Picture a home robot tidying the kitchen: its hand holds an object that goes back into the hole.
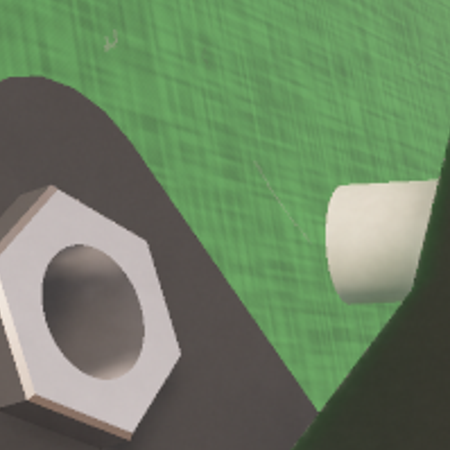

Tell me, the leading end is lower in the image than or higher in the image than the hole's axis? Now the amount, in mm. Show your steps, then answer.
Leading end at (347, 245), hole at (95, 311)
Gap along the axis ≈ 19.8 mm
Pushed straight in, it lands at (102, 317)
Its miss has a component of 7.5 px down in the image
Scale that way ≈ 14.38 px/mm
Offset = 7.5 / 14.38 = 0.5 mm
=> Lower, 0.5 mm

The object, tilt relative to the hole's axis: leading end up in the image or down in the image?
Up

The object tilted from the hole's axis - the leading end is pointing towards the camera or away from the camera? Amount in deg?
Towards, 9°
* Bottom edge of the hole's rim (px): (118, 377)
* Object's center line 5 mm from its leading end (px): (421, 241)
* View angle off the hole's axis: 51°
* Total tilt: 16°
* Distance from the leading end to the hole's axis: 0.8 mm
